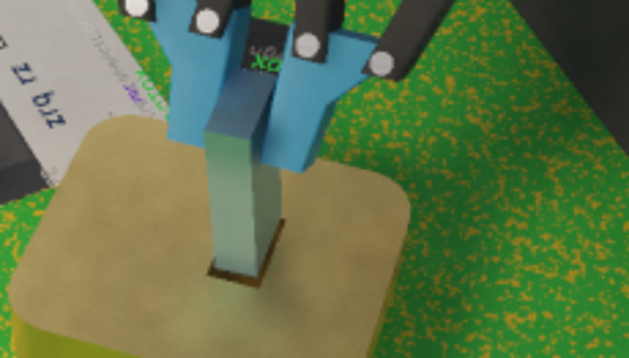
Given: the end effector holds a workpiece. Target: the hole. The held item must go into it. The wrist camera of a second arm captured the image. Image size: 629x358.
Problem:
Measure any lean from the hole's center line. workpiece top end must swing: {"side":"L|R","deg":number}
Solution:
{"side":"R","deg":5}
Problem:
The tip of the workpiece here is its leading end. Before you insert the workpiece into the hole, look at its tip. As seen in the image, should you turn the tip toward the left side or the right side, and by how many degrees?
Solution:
The left side, 5 degrees
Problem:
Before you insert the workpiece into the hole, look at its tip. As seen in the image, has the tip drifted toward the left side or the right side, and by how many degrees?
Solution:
The right side, 5 degrees
